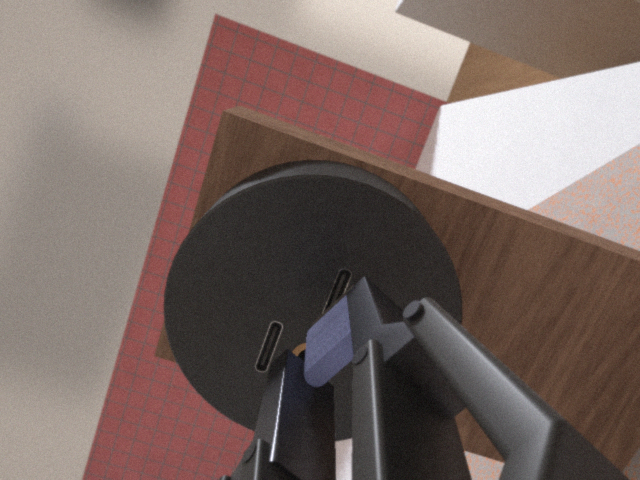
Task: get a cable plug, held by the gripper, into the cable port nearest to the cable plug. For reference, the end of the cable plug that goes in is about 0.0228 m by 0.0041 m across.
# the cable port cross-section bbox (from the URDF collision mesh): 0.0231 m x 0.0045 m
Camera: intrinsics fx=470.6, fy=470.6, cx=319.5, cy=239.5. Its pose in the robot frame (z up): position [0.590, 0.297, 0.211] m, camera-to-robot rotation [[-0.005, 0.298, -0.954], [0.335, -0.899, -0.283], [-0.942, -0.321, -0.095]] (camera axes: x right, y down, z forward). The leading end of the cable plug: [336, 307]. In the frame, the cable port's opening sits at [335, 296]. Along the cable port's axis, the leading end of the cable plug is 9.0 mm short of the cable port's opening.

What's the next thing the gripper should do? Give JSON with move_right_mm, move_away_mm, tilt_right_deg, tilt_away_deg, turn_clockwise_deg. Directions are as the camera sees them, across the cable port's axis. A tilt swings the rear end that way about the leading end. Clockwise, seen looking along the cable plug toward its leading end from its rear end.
{"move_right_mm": 0.1, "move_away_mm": 0.0, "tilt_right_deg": 0, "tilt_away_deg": 0, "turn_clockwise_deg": -24}
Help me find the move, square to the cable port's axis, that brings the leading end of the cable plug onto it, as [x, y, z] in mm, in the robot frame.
[0.0, 0.0, -0.1]
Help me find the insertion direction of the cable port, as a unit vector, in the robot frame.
[-1.00, 0.02, 0.00]
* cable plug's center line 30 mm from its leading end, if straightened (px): [338, 352]
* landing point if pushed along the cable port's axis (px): [335, 296]
